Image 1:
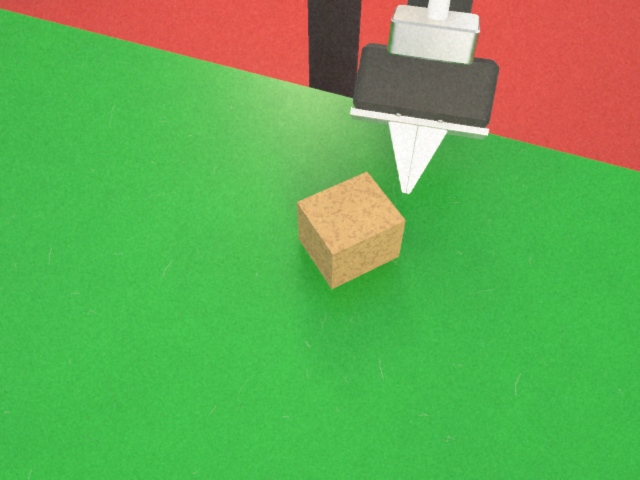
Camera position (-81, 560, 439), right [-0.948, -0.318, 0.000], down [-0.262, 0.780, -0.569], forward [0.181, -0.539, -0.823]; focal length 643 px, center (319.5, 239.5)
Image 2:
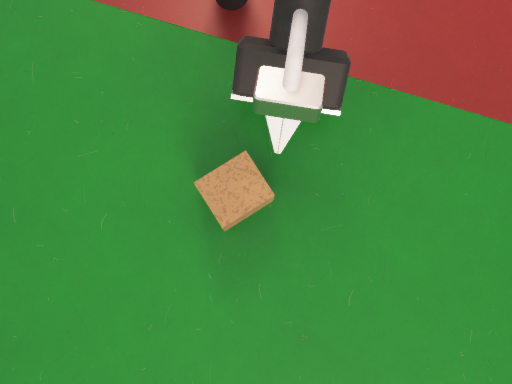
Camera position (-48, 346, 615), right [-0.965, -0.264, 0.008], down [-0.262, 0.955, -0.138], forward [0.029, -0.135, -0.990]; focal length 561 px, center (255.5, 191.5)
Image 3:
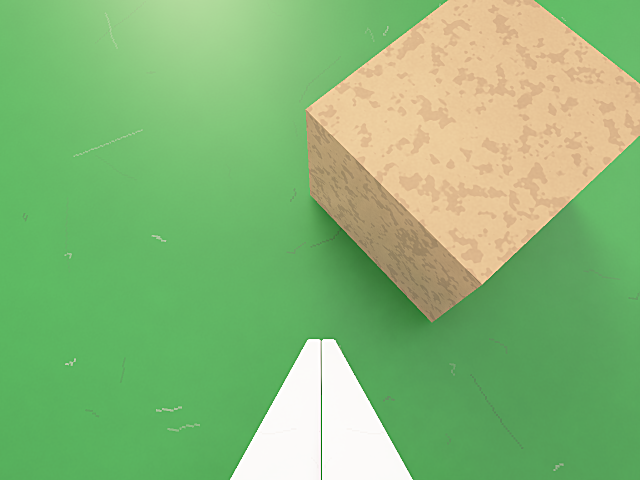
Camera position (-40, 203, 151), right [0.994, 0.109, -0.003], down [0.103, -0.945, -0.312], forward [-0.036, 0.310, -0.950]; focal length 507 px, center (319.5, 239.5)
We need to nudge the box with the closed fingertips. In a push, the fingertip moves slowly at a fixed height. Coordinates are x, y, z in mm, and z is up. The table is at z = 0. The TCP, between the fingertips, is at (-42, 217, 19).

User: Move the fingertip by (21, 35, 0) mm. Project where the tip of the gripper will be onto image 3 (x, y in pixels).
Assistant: (409, 230)

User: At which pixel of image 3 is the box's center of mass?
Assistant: (459, 158)

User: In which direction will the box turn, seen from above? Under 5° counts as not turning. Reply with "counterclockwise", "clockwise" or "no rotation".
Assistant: no rotation
